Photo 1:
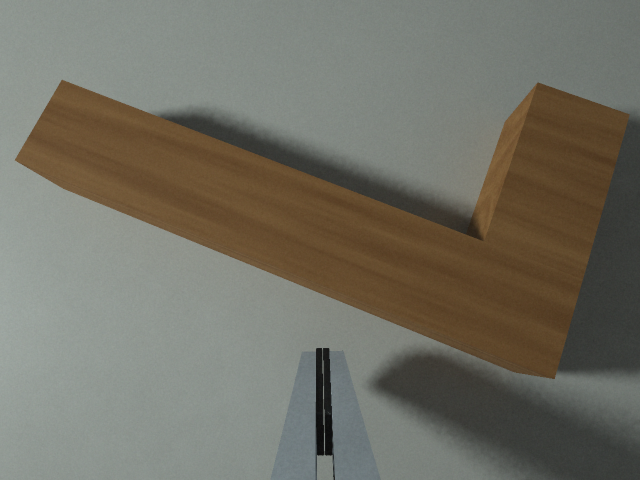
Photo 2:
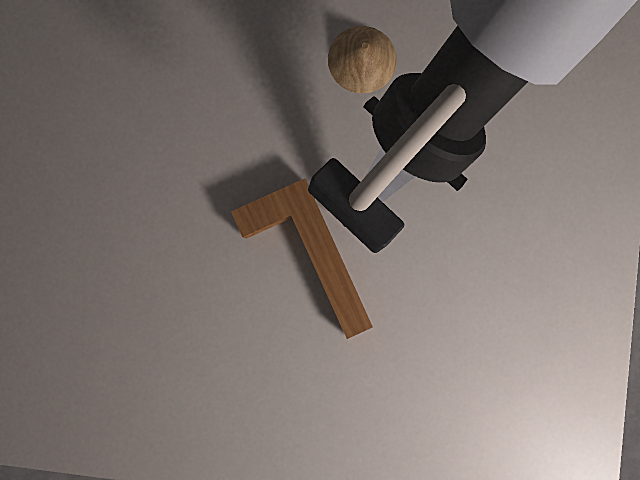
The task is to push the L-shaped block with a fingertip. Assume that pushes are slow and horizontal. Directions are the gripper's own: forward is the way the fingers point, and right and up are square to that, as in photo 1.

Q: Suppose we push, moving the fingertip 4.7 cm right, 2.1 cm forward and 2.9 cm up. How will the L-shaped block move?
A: It slides, and turns counterclockwise by about 25° (seen from above).
